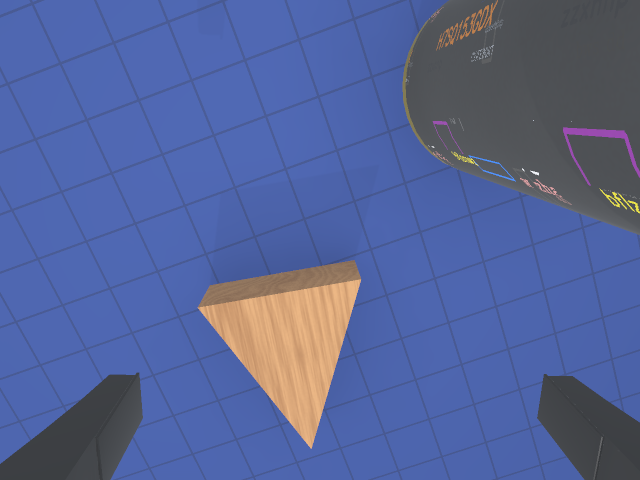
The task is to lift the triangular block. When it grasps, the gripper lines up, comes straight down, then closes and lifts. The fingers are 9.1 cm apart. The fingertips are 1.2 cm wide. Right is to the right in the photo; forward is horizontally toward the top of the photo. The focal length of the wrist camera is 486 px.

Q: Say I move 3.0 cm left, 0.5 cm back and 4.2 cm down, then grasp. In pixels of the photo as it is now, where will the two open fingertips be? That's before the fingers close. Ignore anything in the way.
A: [87, 335] and [380, 337]

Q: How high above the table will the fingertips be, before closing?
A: 0.9 cm

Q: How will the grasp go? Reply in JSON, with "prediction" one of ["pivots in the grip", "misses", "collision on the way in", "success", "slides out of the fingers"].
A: {"prediction": "success"}

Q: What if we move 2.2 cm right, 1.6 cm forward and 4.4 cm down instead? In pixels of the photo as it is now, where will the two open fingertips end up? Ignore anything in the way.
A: [255, 265] and [548, 268]

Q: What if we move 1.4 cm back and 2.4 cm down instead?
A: [173, 390] and [495, 391]
